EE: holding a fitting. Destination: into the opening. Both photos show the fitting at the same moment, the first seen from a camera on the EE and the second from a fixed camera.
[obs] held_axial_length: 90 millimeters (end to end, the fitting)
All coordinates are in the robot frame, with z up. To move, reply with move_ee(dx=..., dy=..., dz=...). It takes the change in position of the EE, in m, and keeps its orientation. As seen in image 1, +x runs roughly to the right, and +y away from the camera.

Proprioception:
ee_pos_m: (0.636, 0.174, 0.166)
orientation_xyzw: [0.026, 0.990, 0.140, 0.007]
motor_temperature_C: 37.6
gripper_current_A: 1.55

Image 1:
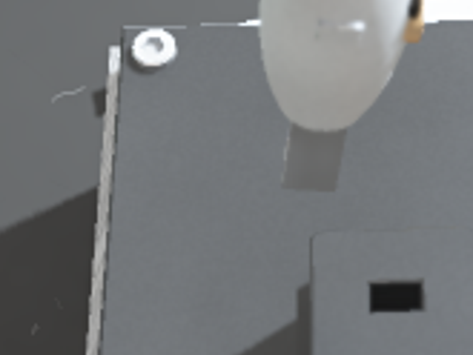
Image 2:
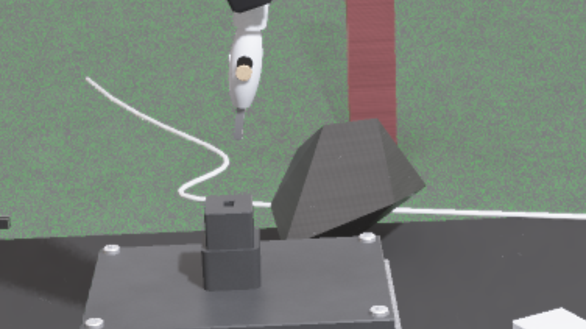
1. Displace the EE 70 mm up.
move_ee(dx=0.000, dy=0.000, dz=0.070)
